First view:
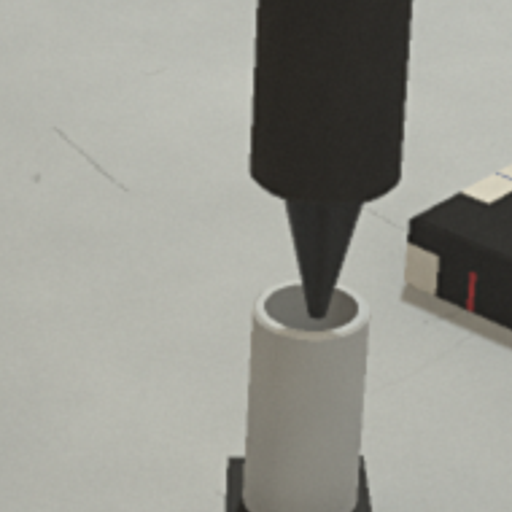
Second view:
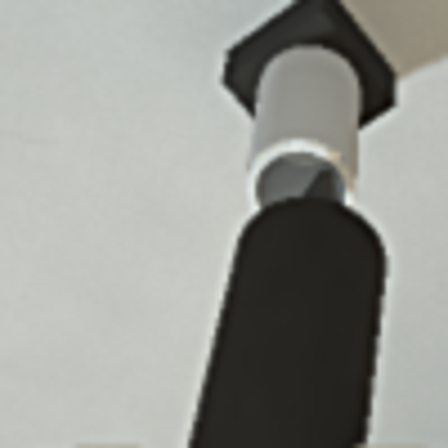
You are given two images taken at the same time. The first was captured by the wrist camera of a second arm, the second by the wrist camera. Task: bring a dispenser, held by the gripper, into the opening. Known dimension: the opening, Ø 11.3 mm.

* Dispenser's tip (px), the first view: [317, 315]
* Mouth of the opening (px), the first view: [311, 307]
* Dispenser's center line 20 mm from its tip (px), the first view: [326, 155]
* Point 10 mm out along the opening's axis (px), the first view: [316, 232]
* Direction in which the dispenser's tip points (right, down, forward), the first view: [-0.08, 0.96, 0.27]
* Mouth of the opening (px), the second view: [300, 191]
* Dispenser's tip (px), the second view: [325, 177]
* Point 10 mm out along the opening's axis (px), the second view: [296, 234]
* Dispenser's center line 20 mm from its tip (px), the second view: [309, 272]
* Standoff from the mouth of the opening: 0.0014 m
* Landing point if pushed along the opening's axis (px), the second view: [326, 171]
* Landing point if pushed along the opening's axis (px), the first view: [316, 325]
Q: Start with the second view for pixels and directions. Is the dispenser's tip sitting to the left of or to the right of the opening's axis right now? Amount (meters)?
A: 0.0030 m right
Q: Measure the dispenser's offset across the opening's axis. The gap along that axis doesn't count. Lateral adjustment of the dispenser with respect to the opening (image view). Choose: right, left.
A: Left
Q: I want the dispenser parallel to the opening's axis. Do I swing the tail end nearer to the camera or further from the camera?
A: Nearer
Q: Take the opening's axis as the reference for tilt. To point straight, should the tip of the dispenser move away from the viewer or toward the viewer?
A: away
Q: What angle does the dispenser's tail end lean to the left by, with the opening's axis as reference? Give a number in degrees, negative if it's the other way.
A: 3
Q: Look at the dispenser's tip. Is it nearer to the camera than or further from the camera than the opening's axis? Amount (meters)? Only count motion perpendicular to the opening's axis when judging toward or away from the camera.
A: 0.0031 m nearer
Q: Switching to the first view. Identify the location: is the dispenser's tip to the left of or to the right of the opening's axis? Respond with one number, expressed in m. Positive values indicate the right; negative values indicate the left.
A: 0.0007
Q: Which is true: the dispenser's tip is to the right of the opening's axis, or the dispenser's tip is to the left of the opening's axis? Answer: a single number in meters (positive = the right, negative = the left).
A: 0.0007
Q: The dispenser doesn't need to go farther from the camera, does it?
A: Yes, it does.
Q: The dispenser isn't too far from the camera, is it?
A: No, it isn't.
